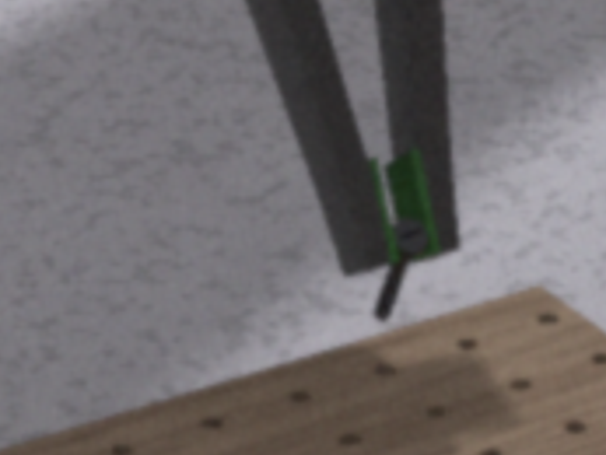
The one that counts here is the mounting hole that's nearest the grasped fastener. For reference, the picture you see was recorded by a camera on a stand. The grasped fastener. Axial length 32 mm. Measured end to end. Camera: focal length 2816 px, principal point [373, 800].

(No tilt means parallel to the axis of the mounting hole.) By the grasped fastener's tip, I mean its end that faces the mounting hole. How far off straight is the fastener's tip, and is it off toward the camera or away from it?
32°, away from the camera
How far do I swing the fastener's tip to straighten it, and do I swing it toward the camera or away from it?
32°, toward the camera
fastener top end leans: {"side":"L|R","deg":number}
{"side":"R","deg":11}
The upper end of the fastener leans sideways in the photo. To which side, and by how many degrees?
Right, 11°
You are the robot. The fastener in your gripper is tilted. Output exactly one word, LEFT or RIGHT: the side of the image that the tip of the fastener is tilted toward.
LEFT
